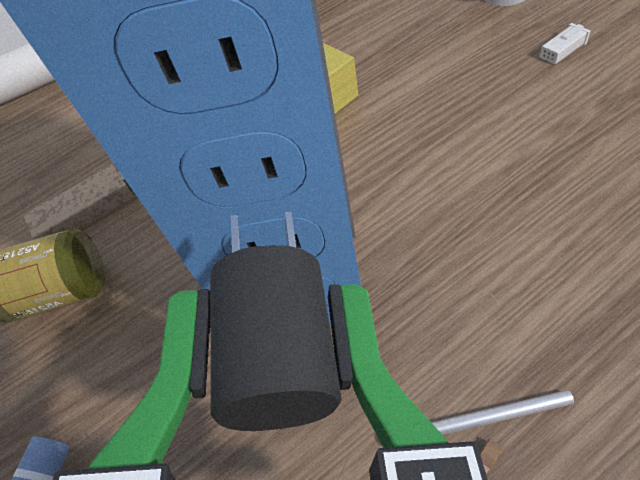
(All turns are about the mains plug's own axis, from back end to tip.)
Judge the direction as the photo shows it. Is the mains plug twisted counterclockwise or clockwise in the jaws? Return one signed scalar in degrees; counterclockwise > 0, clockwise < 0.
0

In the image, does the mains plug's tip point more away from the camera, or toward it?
away
